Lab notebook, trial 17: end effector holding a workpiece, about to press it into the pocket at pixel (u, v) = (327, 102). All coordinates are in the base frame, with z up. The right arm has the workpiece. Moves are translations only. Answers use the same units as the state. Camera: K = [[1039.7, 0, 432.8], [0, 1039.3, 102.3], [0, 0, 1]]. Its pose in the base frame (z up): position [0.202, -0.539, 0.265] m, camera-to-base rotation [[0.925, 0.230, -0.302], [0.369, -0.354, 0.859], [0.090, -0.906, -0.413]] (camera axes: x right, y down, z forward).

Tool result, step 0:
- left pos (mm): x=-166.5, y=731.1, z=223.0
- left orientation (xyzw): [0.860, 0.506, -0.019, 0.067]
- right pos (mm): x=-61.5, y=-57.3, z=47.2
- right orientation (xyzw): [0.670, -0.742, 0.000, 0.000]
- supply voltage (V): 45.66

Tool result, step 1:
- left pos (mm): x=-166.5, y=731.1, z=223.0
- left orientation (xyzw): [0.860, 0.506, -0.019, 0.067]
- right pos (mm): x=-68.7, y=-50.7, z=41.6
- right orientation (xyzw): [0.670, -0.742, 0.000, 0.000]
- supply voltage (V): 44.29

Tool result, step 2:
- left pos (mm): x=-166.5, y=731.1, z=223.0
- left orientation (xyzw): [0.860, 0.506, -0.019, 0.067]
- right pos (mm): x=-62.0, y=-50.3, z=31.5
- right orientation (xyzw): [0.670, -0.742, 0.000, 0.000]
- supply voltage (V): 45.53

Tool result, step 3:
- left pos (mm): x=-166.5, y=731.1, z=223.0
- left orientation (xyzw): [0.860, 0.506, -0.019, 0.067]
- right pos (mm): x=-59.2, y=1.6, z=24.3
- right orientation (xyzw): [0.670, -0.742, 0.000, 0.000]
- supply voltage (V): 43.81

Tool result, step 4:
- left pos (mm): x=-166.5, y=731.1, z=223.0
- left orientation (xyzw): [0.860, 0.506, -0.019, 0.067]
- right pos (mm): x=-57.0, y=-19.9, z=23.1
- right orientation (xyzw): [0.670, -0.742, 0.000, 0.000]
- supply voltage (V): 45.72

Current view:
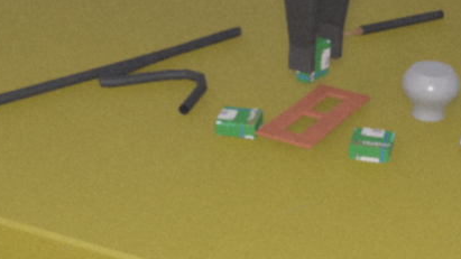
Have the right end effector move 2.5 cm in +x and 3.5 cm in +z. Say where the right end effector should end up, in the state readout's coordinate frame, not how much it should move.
x=-32.0, y=-19.9, z=58.1
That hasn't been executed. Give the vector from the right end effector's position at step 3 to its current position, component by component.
x=2.2, y=-21.5, z=-1.2
